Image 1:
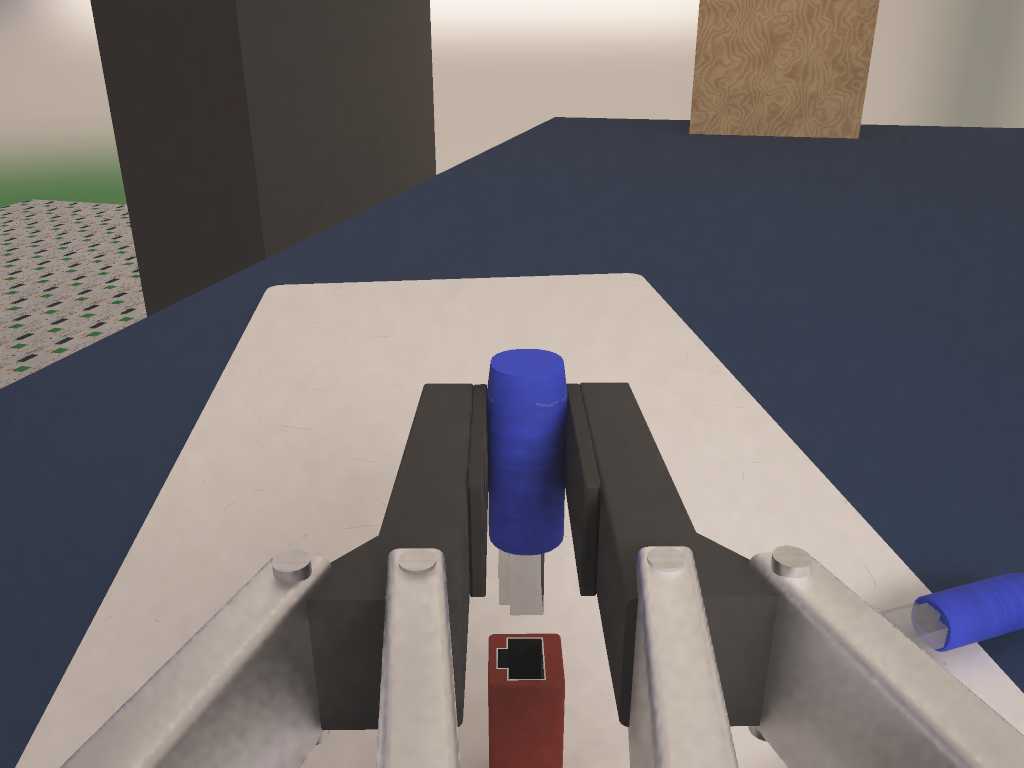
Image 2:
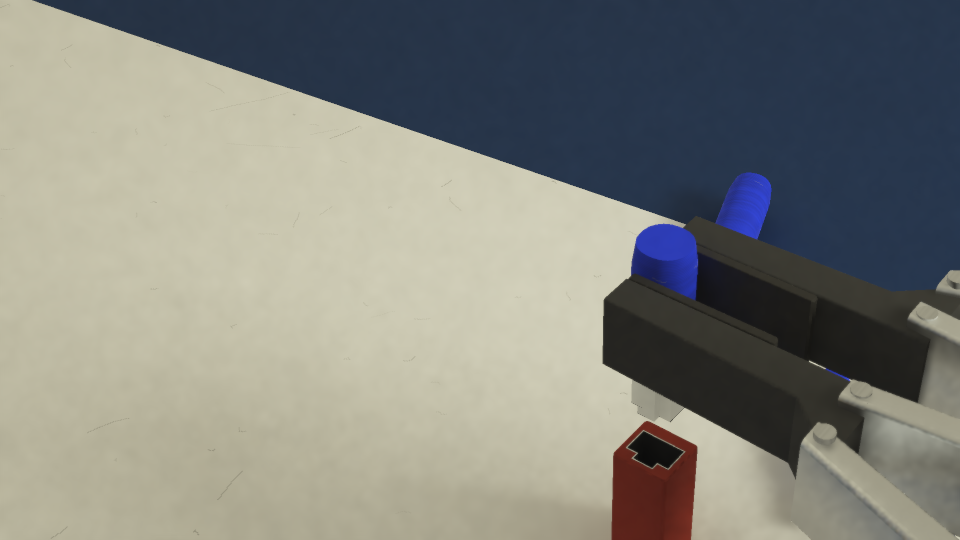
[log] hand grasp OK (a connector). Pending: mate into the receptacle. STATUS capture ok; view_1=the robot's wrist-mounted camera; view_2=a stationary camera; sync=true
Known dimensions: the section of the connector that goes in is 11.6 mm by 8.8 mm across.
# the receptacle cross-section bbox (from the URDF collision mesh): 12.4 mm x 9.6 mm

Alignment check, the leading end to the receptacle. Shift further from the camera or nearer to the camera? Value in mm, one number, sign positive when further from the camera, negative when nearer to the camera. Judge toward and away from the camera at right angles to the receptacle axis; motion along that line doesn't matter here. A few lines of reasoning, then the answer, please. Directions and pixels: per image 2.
Image 2: leading end at (657, 405), receptacle at (655, 449)
Image 1: leading end at (525, 597), receptacle at (525, 658)
Let g be the gap along the axis, d the offset away from image 2's camera, and s the offset to the right in image 2
s ≈ 0.1 mm
In image 2 it looks 10.9 mm out along the axis: 0.7 g + 0.72 d = 10.9
In image 1 it looks 0.0 mm across the axis (right is positive): 0.83 d + 0.55 s = 0.0
Solving: g = 15.6 mm, d = -0.1 mm
Answer: 0.1

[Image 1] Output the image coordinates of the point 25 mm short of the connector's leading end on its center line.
(526, 491)

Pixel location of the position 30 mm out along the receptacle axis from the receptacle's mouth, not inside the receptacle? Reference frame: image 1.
(526, 538)

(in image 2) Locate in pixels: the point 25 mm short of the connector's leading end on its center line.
(661, 330)

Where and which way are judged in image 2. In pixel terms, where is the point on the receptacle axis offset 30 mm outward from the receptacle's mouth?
(659, 363)

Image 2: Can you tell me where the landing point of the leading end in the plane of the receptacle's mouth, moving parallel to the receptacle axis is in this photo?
(655, 449)

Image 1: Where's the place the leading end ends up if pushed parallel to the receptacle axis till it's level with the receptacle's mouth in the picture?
(525, 658)
